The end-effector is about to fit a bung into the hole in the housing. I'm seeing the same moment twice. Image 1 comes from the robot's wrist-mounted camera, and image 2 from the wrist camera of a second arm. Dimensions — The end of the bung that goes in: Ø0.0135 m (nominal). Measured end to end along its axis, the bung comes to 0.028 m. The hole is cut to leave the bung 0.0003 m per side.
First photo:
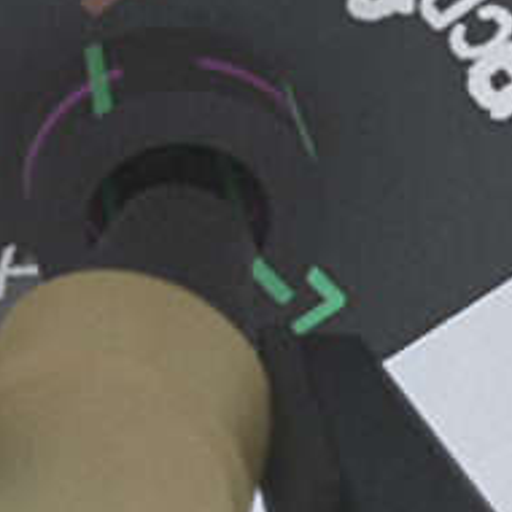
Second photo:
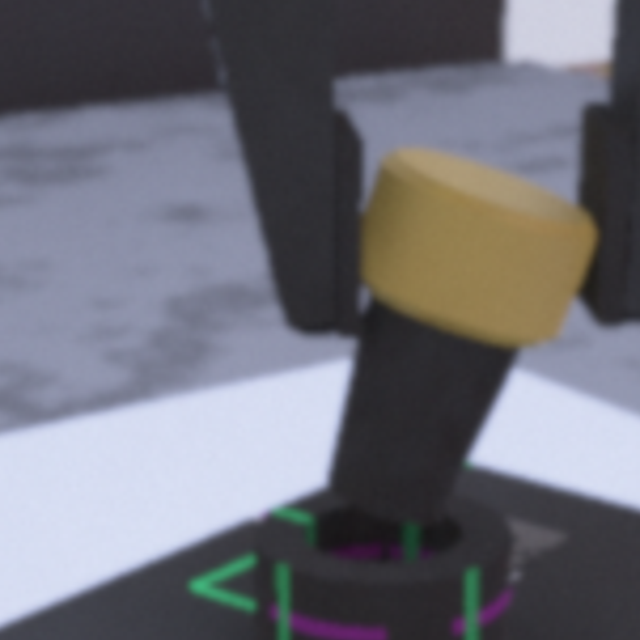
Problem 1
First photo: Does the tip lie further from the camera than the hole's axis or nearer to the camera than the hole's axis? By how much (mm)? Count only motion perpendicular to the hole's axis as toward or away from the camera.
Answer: 0.0 mm
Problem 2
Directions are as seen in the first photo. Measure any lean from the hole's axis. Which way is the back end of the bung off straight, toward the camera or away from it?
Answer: Toward the camera, by 6°.
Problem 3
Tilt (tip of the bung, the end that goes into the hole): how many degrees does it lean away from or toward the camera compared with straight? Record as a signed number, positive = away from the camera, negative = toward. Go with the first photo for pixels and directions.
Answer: 6°
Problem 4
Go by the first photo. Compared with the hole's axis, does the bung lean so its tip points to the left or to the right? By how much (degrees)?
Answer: Right, 18 degrees
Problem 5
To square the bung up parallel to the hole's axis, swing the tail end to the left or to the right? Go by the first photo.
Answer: Right
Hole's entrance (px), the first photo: [177, 222]
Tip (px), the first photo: [183, 245]
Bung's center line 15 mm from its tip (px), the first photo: [140, 361]
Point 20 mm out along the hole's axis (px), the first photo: [216, 389]
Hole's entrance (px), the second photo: [382, 531]
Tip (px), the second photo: [382, 497]
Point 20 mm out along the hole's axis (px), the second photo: [384, 308]
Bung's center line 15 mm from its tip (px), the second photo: [439, 337]
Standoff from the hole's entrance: 3.2 mm
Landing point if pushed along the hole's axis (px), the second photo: [382, 531]
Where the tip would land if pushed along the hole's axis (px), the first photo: [178, 222]
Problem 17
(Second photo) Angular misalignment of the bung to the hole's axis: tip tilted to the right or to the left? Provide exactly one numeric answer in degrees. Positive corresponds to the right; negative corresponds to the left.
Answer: -18
